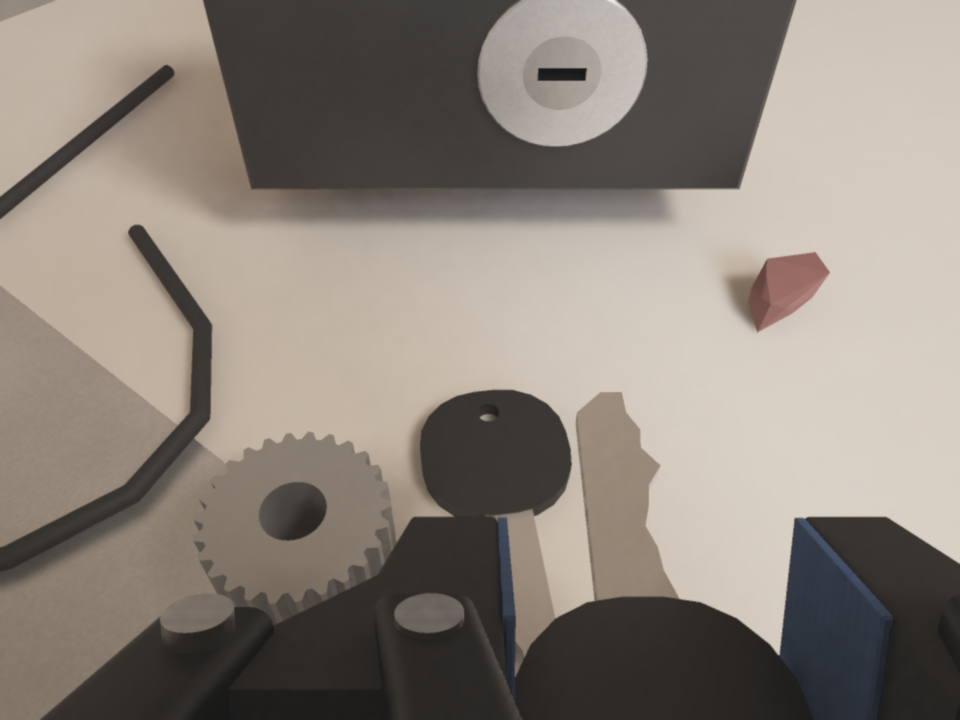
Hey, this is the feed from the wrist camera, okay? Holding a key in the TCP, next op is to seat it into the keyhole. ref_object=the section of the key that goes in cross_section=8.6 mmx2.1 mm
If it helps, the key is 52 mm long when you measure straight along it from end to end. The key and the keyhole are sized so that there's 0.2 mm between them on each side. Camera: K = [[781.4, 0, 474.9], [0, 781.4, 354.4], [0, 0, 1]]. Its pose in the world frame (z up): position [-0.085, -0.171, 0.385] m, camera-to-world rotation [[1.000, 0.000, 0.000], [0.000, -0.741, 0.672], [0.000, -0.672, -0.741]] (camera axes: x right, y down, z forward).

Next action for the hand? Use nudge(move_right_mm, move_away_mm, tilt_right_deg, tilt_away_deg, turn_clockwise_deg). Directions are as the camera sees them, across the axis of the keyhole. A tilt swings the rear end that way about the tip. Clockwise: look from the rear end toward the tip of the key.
nudge(0.0, 0.2, 0, 0, 0)
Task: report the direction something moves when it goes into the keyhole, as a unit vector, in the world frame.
[0.00, 1.00, 0.00]
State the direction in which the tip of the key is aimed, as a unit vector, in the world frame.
[0.00, 1.00, 0.00]
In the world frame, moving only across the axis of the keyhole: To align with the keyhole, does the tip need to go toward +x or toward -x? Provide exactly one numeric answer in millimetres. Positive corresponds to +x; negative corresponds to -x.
0.1
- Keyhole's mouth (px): [562, 74]
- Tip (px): [609, 397]
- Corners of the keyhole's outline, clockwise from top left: [538, 67], [587, 67], [585, 80], [537, 80]
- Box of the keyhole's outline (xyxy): [537, 67, 587, 80]
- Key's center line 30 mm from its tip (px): [647, 647]
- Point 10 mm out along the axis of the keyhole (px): [566, 102]
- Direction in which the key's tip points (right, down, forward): [0.00, -0.74, 0.67]
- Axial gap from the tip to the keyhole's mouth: 77.6 mm
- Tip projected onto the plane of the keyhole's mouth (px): [561, 73]
